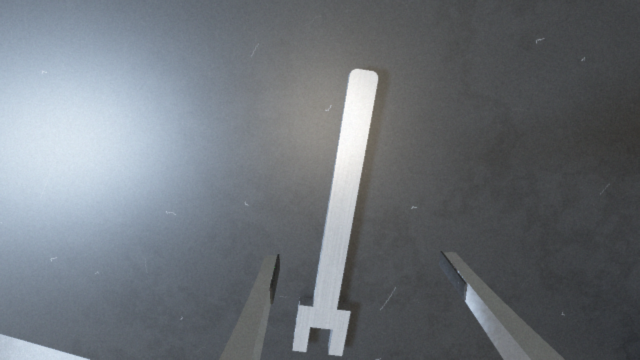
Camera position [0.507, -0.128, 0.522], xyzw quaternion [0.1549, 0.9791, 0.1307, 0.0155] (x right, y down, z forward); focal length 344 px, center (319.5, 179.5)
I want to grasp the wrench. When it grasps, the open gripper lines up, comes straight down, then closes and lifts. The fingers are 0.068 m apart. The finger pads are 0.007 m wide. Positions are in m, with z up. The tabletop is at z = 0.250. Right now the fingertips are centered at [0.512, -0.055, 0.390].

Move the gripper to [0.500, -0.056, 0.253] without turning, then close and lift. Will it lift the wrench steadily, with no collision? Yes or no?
No
